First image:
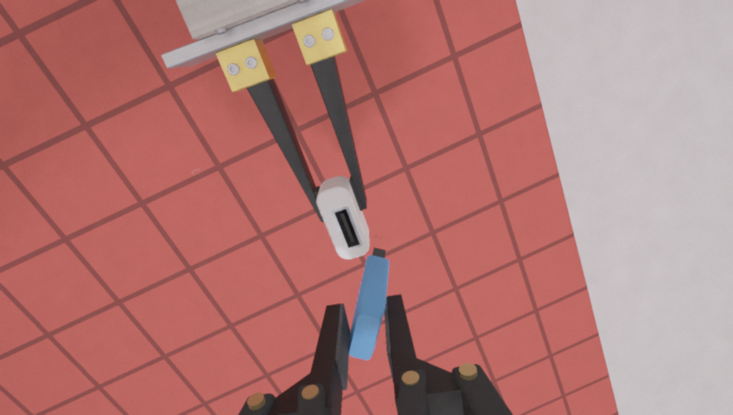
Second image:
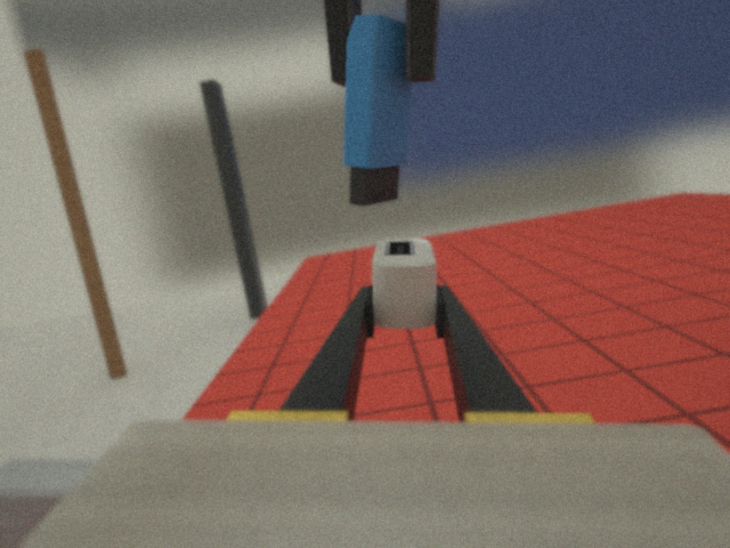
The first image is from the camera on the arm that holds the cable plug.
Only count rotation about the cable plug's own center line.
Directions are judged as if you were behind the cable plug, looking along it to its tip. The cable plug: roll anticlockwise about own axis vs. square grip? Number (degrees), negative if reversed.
-22
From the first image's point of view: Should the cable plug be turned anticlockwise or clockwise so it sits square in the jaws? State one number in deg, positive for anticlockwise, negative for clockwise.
22
